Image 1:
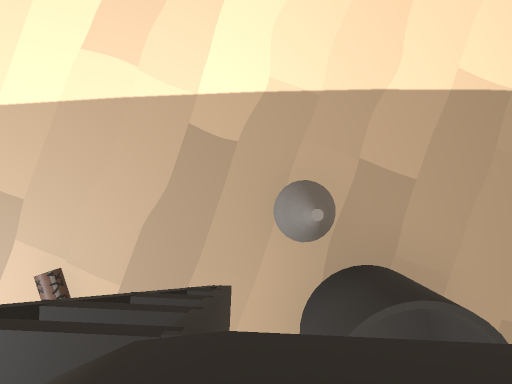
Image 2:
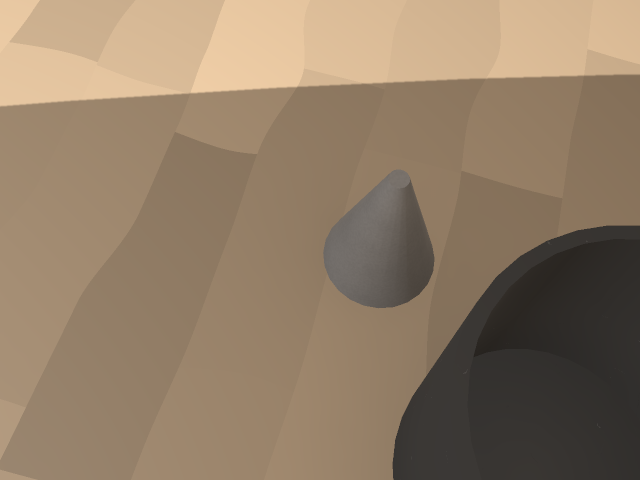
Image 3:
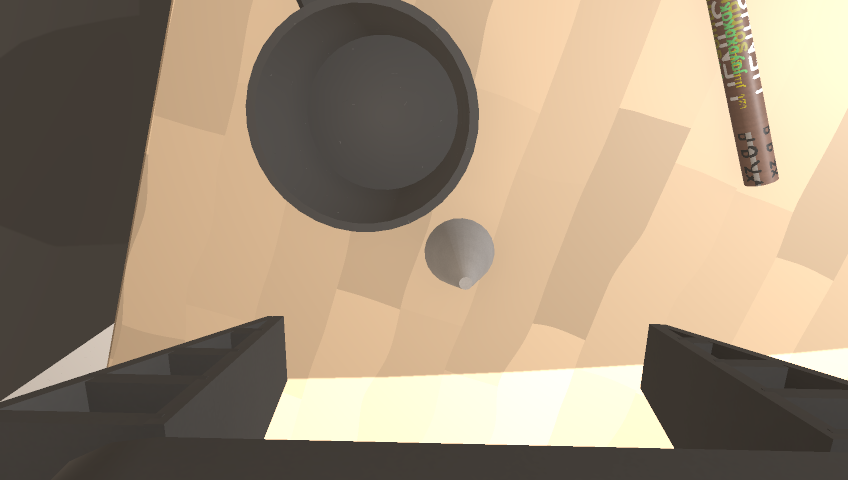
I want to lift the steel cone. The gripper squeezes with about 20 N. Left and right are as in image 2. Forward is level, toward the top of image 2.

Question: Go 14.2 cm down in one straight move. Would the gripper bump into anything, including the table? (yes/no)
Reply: yes
